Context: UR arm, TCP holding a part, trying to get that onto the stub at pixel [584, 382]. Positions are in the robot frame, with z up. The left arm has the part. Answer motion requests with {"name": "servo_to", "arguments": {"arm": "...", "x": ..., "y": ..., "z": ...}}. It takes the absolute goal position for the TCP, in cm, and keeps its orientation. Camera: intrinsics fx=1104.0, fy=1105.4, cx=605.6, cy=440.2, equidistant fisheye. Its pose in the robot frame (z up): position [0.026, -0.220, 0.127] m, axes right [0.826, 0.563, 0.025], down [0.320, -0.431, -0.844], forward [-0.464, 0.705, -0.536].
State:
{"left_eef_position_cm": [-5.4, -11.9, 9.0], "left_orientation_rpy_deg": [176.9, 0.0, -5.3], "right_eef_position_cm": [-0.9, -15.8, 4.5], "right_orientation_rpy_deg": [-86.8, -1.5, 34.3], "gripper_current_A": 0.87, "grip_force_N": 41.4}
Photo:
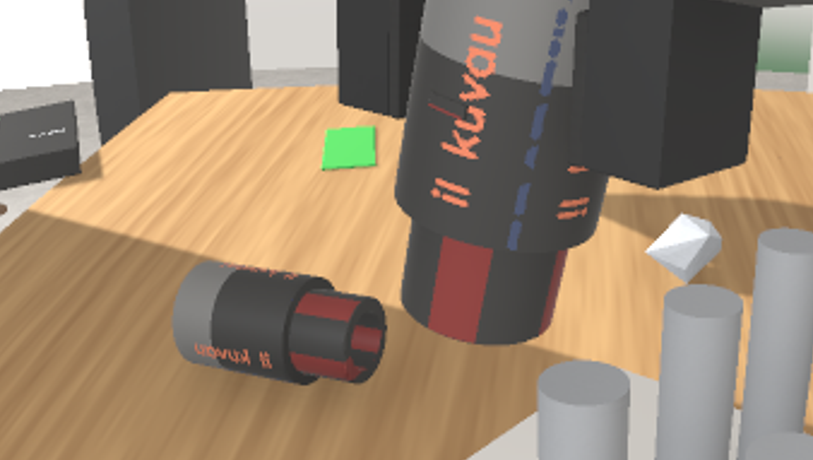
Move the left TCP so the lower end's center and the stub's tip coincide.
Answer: {"name": "servo_to", "arguments": {"arm": "left", "x": -4.4, "y": -10.8, "z": 7.7}}
